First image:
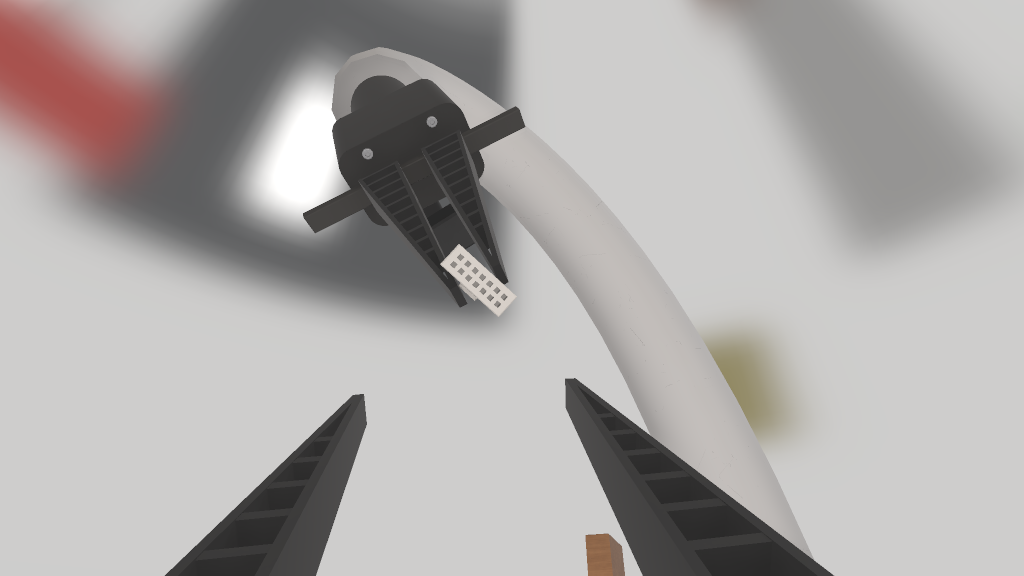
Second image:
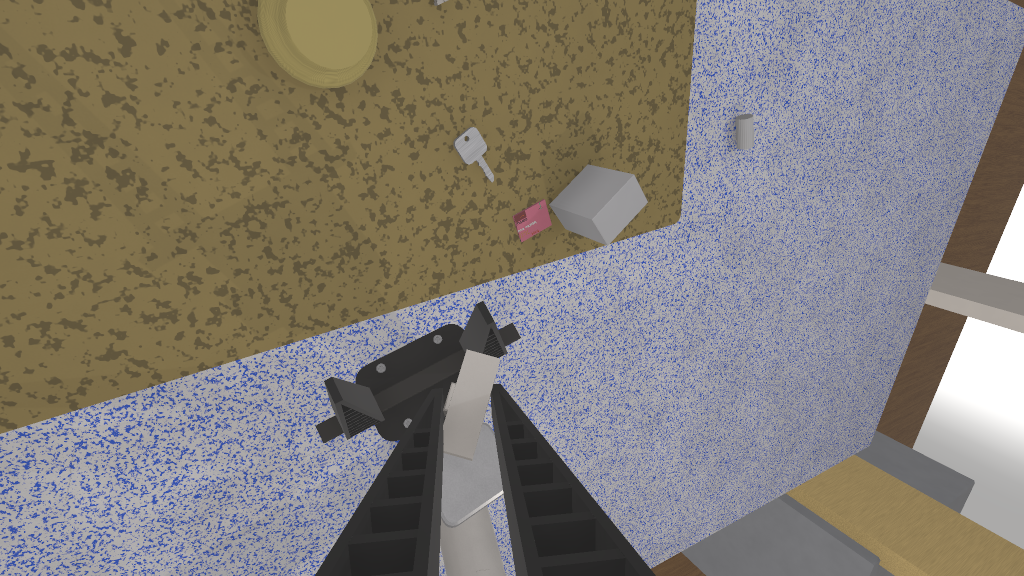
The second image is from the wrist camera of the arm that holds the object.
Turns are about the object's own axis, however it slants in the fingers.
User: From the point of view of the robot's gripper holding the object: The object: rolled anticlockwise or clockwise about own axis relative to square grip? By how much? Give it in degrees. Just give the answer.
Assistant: clockwise, 19.9°
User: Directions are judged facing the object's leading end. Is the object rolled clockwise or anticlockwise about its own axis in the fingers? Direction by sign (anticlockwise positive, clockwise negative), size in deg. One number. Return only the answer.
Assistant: 19.9
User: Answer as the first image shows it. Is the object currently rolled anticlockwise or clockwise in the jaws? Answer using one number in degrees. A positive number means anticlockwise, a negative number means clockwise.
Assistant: 19.9
